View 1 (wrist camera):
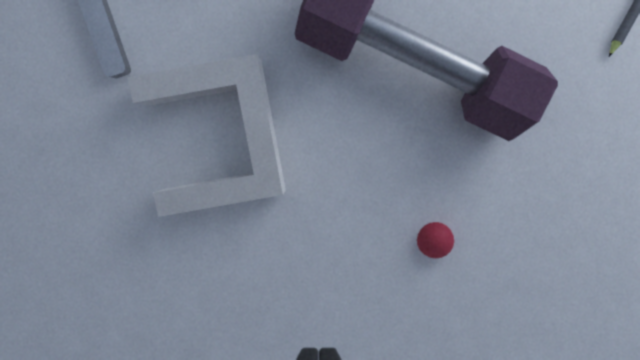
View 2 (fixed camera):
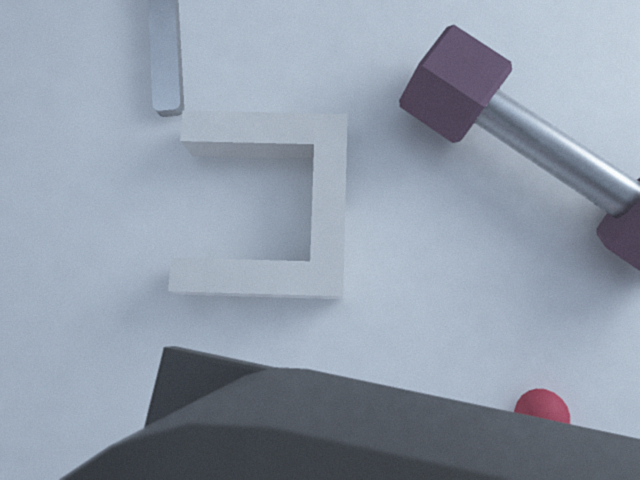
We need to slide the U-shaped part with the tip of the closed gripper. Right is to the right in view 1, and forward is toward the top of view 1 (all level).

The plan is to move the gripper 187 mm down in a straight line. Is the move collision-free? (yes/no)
yes
